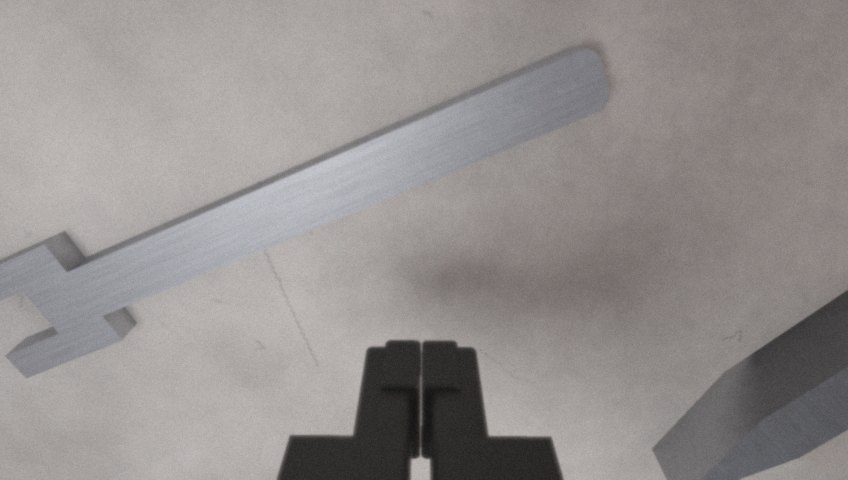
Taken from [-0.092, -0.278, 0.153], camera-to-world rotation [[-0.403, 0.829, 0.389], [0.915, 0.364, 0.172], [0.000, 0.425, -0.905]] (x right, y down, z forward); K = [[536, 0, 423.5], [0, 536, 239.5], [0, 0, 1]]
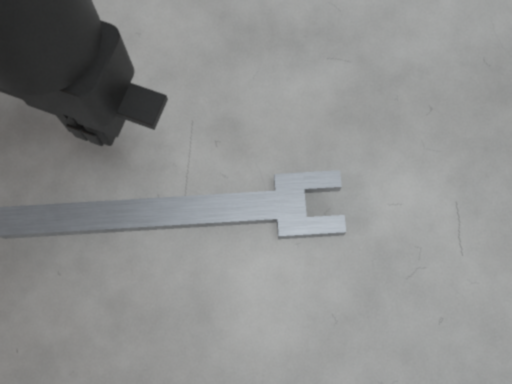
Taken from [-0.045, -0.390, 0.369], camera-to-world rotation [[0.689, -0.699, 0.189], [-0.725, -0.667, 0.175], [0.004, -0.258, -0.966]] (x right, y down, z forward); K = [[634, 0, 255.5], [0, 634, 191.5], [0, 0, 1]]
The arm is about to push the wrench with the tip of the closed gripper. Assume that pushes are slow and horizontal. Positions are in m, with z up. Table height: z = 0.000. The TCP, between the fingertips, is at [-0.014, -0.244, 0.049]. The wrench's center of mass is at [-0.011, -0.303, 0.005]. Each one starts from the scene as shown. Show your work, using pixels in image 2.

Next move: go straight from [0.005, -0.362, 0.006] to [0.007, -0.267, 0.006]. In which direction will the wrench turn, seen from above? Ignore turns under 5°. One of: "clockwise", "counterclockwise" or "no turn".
Center of mass: [185, 212]
Path: [278, 261] to [164, 150]
Looking along the push, its line passes 0.017 m right of the center of mass.
Pushing on the right turns it counterclockwise.
Answer: counterclockwise

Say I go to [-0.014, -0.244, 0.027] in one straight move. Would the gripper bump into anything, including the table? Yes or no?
Path of the gripper's tip: [96, 124] to [105, 137]
Height above the table: 0.049 m to 0.027 m
Nothing is in the way.
Answer: No

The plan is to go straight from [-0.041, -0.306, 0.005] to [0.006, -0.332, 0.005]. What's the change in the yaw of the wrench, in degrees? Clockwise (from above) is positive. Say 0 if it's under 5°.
Center of mass: [185, 212]
Path: [153, 252] to [241, 224]
Looking along the push, its line passes 0.017 m right of the center of mass.
The fingertip meets that side 75° from head-on, so it slides along it, and the force ends up near the center of mass.
Answer: 0

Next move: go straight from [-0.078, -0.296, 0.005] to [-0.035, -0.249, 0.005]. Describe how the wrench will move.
Center of mass: [185, 212]
Path: [93, 286] to [93, 179]
Looking along the push, its line passes 0.054 m left of the center of mass.
Pushing on the left turns it clockwise.
Answer: It slides, and turns clockwise by about 20° (seen from above).

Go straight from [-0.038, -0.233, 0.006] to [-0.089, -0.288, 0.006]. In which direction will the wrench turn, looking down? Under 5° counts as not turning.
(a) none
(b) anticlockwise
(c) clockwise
Center of mass: [185, 212]
Path: [71, 165] to [69, 291]
Looking along the push, its line passes 0.067 m right of the center of mass.
Pushing on the right turns it counterclockwise.
Answer: b

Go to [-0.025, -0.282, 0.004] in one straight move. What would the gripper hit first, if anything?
Path of the gripper's tip: [96, 124] to [144, 205]
Height above the table: 0.049 m to 0.004 m
After 0.052 m, a finger hits the wrench at [129, 211].
Answer: The wrench
